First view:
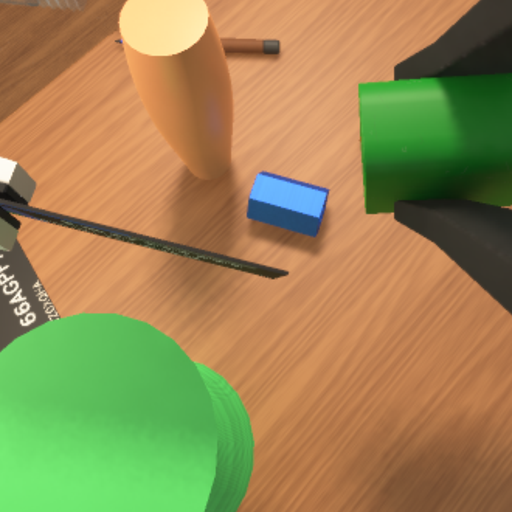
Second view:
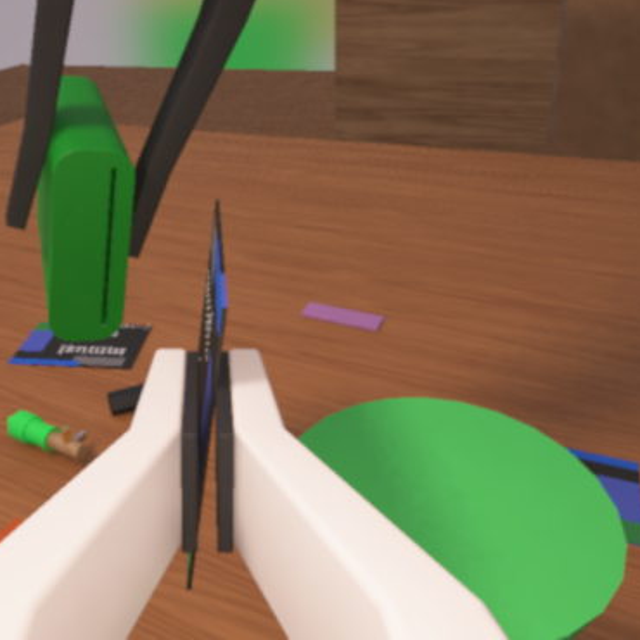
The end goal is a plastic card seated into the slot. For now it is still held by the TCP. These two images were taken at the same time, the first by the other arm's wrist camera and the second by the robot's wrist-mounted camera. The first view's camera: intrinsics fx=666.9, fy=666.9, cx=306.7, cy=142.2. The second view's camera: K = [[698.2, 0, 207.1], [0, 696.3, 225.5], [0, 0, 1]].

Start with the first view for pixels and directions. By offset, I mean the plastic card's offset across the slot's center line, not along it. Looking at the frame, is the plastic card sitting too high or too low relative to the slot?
Too low
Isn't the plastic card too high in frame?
No
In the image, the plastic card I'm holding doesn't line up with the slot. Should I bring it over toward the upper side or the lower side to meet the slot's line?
upper
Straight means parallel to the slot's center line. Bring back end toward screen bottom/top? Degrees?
Toward screen bottom, 17°
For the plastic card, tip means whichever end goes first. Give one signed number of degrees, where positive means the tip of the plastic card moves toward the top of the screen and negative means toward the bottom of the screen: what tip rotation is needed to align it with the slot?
17
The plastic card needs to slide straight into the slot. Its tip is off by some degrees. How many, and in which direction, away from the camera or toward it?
10 degrees, away from the camera.
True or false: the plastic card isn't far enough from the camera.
True
